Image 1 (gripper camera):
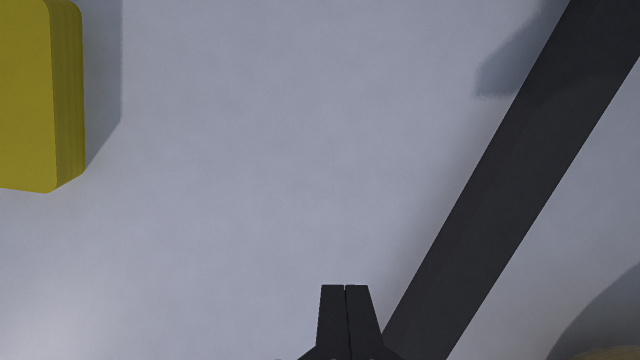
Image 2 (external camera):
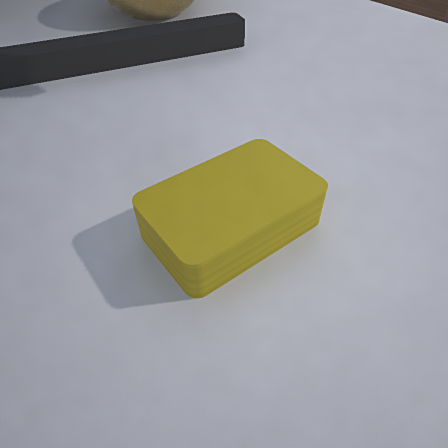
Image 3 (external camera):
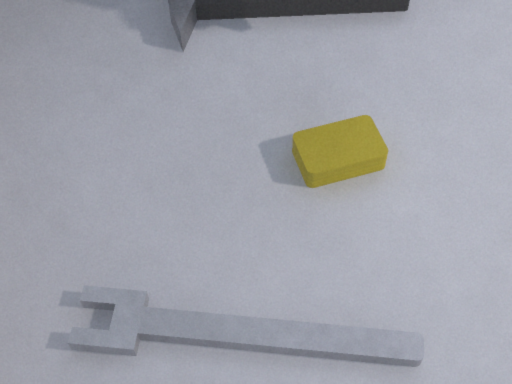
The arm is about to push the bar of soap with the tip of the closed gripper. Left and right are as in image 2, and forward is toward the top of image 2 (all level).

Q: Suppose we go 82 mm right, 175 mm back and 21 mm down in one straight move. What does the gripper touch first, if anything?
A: Nothing
